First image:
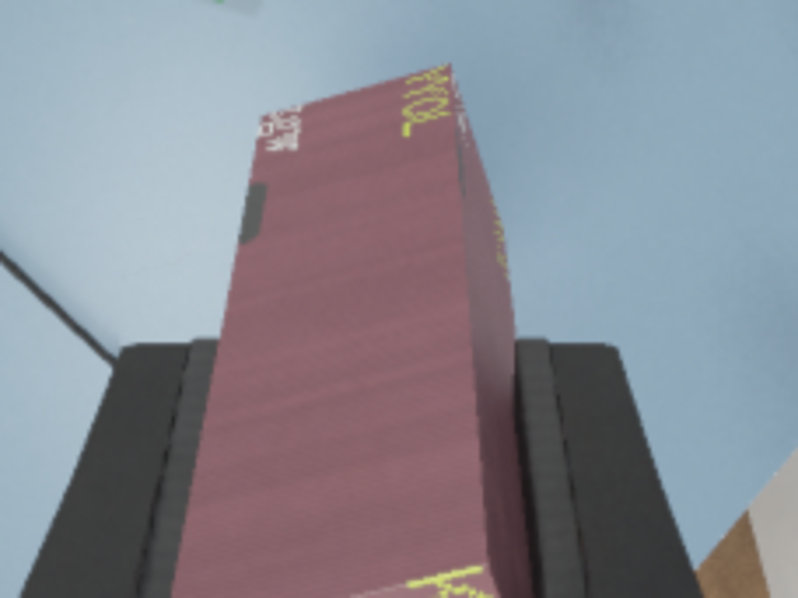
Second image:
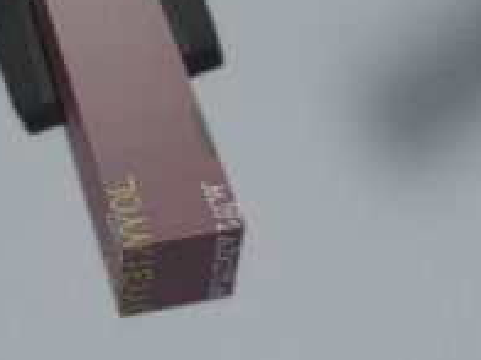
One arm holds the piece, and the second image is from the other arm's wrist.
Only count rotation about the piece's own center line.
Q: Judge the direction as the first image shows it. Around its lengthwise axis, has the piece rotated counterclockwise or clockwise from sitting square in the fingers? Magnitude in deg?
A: 17.0 degrees counterclockwise
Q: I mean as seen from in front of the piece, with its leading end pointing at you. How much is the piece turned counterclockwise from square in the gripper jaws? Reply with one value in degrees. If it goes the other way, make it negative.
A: -17.0
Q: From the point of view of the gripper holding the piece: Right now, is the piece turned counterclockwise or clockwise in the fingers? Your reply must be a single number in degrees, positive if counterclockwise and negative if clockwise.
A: +17.0
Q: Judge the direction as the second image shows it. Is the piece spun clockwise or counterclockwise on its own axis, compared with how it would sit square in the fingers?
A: clockwise
